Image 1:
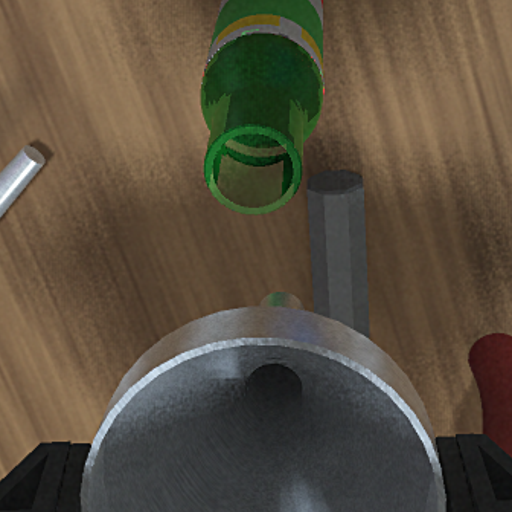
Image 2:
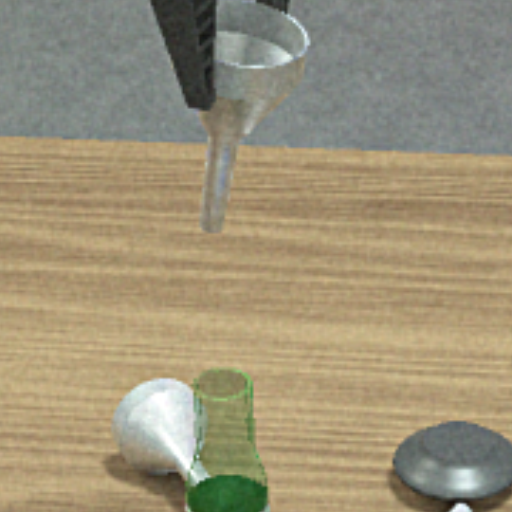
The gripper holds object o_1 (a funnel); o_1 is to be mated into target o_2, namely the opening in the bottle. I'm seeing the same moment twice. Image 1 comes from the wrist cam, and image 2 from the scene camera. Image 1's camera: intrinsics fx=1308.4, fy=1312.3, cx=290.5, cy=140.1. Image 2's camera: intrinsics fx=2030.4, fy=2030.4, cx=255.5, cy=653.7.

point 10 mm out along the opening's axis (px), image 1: (250, 192)
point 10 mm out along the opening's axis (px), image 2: (221, 356)
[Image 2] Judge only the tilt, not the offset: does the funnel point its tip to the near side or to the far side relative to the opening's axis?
far side
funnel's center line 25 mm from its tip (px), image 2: (221, 153)
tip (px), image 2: (210, 226)
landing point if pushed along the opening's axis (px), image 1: (289, 161)
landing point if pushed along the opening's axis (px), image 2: (218, 395)
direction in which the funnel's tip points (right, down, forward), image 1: [0.02, -0.19, 0.98]
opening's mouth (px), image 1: (252, 171)
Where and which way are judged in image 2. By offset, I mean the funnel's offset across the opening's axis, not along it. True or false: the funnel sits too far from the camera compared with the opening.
False
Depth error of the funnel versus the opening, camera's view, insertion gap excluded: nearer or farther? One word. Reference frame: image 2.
nearer
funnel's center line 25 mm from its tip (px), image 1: (275, 375)
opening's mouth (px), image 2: (222, 383)
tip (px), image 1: (280, 315)
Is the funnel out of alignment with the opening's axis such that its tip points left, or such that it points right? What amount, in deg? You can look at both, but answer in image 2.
10° left
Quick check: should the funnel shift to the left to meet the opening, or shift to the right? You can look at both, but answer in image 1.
It should shift to the left.
